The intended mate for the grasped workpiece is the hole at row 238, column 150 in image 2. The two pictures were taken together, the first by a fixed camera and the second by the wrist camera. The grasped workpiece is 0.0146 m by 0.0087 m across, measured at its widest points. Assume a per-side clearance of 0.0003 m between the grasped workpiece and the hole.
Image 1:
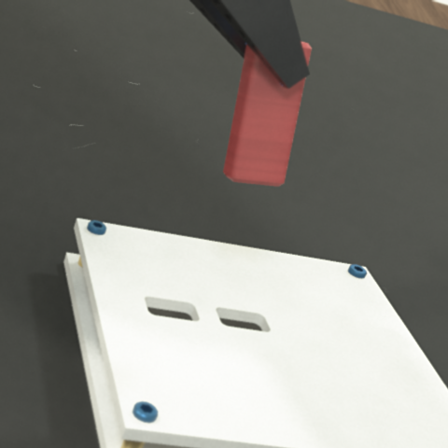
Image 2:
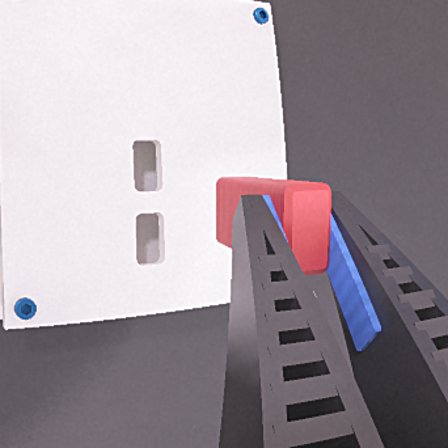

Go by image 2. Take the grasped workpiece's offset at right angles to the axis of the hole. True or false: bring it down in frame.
True
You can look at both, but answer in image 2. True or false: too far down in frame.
False
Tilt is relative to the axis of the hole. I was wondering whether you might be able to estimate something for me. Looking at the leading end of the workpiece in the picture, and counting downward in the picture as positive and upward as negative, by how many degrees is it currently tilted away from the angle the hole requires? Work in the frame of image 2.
-6°
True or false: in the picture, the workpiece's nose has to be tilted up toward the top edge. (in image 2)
False
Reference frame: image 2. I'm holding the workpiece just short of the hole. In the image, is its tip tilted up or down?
Up
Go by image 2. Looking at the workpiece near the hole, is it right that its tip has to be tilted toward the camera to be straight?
Yes
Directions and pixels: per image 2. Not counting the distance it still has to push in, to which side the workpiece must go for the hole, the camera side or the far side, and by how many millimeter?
To the far side, 1.2 mm.
